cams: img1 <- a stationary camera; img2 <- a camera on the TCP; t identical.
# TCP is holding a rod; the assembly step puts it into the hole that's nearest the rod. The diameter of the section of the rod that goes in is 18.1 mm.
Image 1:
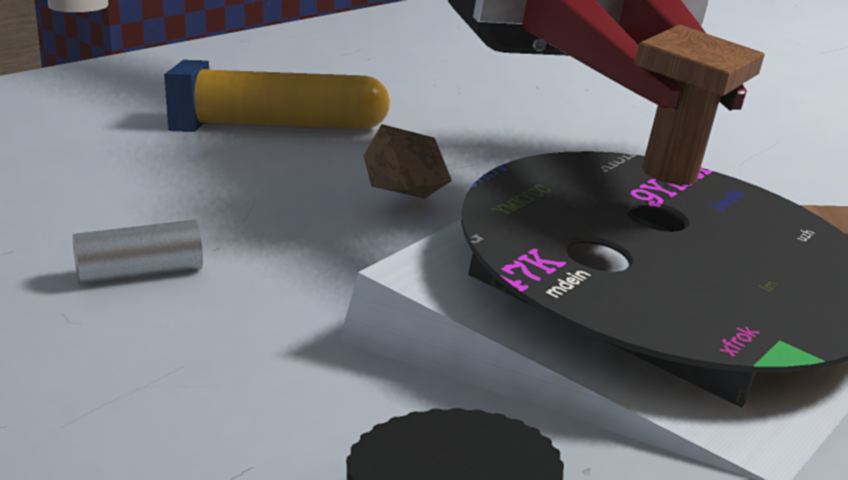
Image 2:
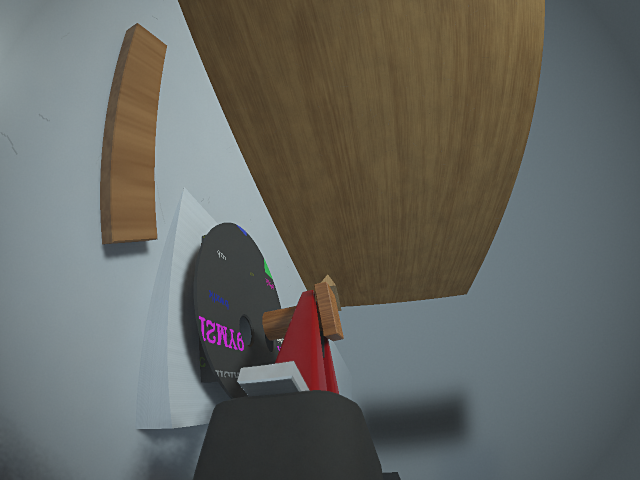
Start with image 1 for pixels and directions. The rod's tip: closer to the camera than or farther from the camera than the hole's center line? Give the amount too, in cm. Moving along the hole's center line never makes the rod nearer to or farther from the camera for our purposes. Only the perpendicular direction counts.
0.12 cm farther
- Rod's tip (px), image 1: (669, 172)
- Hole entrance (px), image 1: (656, 215)
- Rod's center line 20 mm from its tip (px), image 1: (685, 115)
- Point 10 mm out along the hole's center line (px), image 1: (664, 188)
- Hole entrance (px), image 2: (247, 330)
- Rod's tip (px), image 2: (268, 326)
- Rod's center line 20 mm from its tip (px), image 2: (299, 320)
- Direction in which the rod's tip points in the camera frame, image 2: [-0.96, 0.25, 0.11]
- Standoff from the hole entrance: 1.53 cm
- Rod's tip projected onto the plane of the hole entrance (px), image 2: (246, 330)
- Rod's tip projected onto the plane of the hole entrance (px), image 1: (658, 214)
